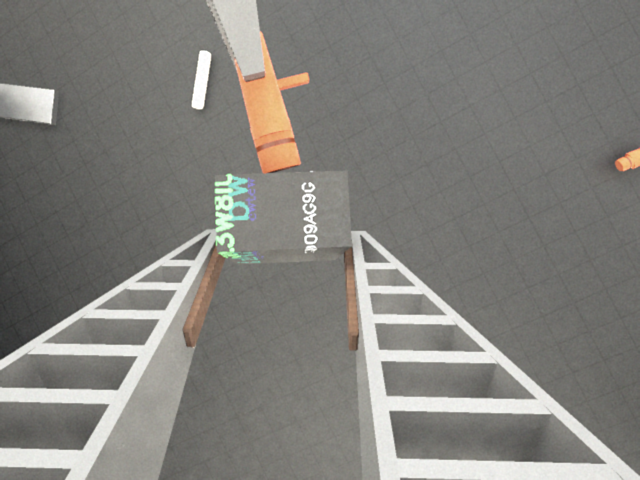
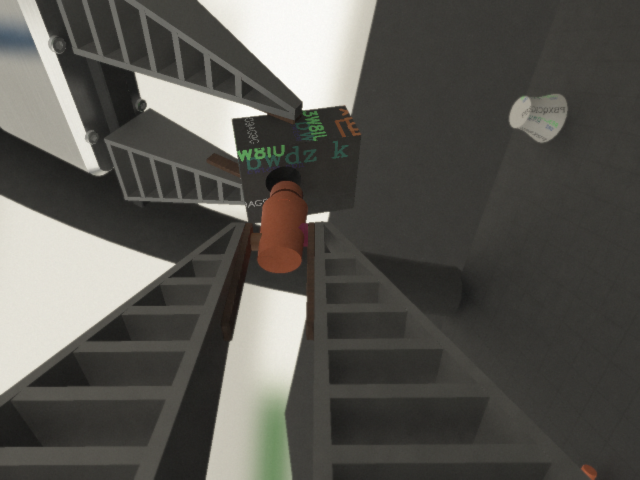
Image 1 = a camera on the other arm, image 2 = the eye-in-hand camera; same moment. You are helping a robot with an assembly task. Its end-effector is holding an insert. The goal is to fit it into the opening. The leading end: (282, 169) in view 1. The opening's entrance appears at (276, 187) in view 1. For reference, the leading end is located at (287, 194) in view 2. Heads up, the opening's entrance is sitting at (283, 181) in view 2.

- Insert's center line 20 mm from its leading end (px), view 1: (259, 84)
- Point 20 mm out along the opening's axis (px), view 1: (273, 106)
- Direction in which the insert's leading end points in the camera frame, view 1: [0.26, 0.96, 0.12]
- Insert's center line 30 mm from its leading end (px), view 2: (279, 259)
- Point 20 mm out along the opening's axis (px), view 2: (297, 230)
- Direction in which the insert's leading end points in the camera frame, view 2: [0.00, -0.57, 0.82]
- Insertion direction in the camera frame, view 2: [-0.23, -0.72, 0.65]
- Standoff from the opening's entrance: 4 mm
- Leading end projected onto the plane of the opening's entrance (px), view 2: (284, 185)
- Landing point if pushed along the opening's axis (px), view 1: (282, 187)
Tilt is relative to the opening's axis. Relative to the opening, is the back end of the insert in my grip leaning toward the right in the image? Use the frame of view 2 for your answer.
No
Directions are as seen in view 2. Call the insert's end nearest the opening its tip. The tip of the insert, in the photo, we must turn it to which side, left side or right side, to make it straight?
left
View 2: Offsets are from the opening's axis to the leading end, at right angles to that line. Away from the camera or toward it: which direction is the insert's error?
Away from the camera.
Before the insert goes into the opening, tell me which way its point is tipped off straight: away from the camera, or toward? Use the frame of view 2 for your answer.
Away
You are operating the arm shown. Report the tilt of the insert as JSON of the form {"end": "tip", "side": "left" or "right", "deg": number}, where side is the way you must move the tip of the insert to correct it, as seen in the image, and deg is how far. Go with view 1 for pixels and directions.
{"end": "tip", "side": "left", "deg": 13.1}
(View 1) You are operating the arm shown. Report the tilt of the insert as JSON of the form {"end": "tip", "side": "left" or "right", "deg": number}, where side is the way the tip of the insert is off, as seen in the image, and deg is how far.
{"end": "tip", "side": "right", "deg": 13.1}
